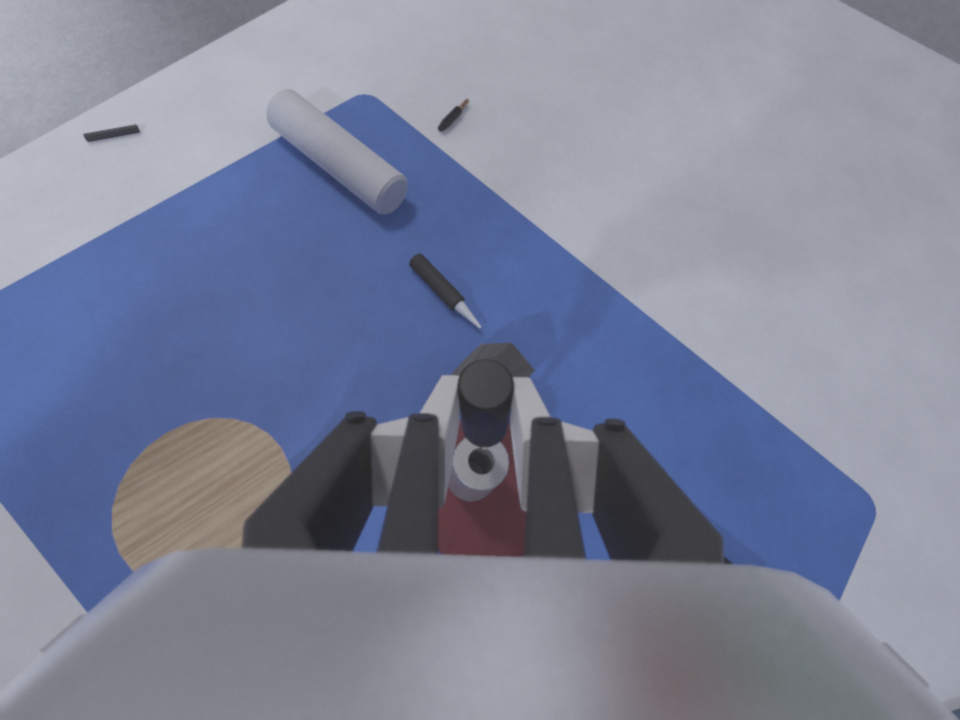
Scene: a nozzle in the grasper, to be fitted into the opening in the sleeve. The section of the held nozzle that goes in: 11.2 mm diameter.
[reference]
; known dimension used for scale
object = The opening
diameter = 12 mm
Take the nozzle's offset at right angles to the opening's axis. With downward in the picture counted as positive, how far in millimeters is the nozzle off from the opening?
-5.3 mm
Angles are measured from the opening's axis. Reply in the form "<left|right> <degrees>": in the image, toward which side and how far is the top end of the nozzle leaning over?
left 9
